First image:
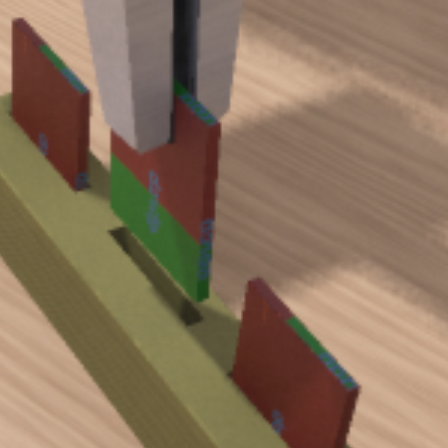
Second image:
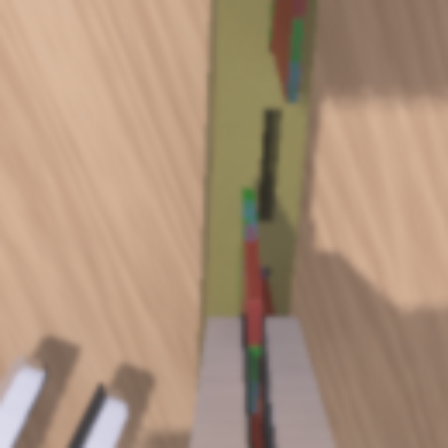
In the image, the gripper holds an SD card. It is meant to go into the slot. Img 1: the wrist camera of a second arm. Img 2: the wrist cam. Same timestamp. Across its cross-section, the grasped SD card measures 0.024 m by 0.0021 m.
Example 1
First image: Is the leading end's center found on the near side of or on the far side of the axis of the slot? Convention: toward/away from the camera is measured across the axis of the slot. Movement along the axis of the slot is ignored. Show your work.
The first image: leading end at [158, 253], slot at [155, 274]
The second image: leading end at [246, 241], slot at [269, 167]
Let g be the gap along the axis, d the offset away from the first image's camera, and s the offset to the right in the first image
s ≈ 0.2 mm
In the first image it looks 3.2 mm out along the axis: 0.74 g + 0.67 d = 3.2
In the second image it looks 12.4 mm out along the axis: 0.55 g - 0.56 d + 0.62 s = 12.4
Solving: g = 12.8 mm, d = -9.4 mm
=> near side
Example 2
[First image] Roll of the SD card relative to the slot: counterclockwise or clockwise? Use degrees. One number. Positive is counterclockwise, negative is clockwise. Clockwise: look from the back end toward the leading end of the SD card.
1
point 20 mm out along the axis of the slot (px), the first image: [164, 175]
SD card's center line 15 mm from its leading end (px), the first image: [160, 175]
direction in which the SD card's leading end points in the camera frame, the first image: [0.03, 0.63, 0.78]
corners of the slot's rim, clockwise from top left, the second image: [264, 109], [282, 108], [273, 221], [256, 222]
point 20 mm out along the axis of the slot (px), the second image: [282, 228]
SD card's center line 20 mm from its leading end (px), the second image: [250, 311]
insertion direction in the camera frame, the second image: [-0.07, -0.56, 0.82]
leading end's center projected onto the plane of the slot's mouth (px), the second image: [239, 202]
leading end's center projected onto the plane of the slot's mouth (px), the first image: [152, 314]
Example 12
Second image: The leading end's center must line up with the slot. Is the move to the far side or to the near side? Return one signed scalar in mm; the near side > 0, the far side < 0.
6.6
